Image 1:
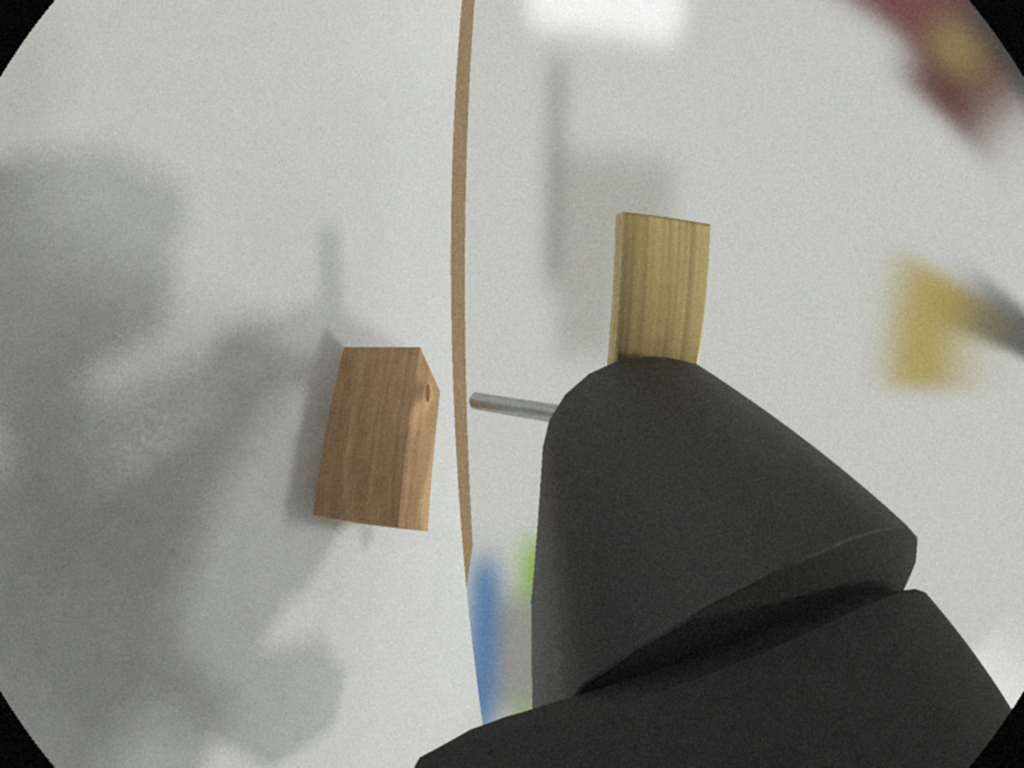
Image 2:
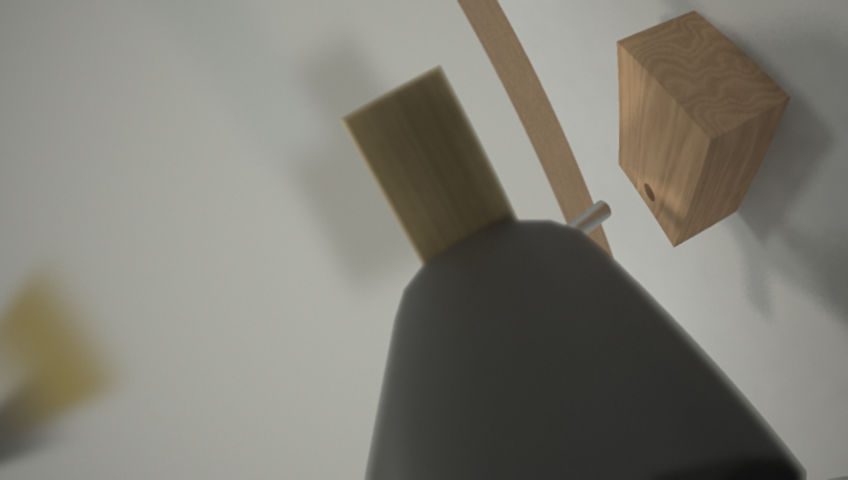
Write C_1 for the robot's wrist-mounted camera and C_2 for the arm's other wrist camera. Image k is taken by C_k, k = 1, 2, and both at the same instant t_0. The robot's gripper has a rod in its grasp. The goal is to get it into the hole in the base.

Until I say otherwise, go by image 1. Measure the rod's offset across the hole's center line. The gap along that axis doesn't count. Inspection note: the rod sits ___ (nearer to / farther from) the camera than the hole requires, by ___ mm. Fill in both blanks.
Farther from, 1.0 mm

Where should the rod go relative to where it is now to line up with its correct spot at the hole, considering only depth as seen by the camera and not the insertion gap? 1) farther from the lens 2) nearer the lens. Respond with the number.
2

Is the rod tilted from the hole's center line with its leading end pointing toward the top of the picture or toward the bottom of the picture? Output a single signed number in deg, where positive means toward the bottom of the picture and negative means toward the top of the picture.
-7

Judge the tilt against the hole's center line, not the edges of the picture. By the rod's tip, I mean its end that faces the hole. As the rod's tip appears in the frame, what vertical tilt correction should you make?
Tip tilted down

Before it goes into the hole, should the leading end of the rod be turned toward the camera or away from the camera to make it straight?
toward

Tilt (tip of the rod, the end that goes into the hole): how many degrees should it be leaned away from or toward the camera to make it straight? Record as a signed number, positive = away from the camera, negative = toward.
-19°
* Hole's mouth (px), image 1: (427, 393)
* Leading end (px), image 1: (472, 400)
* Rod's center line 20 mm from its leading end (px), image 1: (517, 407)
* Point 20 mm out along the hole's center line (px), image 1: (474, 394)
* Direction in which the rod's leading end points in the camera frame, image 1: [-0.93, -0.13, 0.35]
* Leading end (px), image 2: (605, 207)
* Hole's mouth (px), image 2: (649, 192)
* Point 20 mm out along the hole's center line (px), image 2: (605, 215)
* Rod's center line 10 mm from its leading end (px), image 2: (587, 221)
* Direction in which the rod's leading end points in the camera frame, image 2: [0.84, -0.52, 0.16]
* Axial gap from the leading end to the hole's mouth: 18.8 mm
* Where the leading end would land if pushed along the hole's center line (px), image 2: (647, 186)
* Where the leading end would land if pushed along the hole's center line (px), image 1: (428, 399)

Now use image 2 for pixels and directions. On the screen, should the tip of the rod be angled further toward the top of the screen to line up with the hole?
No

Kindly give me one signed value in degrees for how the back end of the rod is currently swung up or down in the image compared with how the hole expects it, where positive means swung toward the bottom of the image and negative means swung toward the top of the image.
+8°
